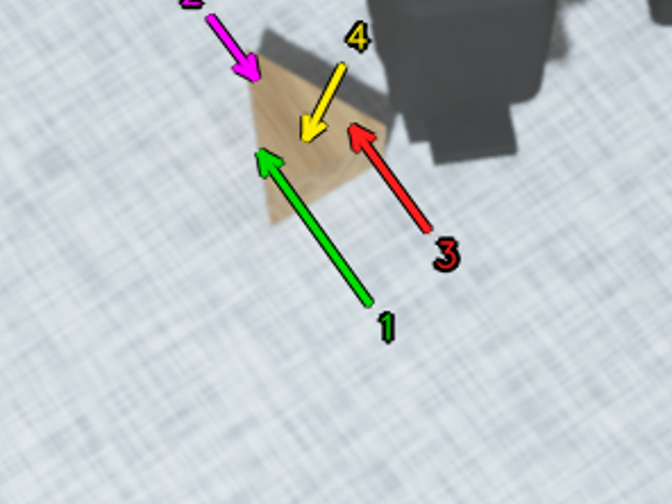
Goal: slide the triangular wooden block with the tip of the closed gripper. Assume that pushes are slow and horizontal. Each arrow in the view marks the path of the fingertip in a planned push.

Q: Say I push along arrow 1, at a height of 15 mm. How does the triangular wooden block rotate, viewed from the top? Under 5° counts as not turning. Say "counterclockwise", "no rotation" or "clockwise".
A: clockwise
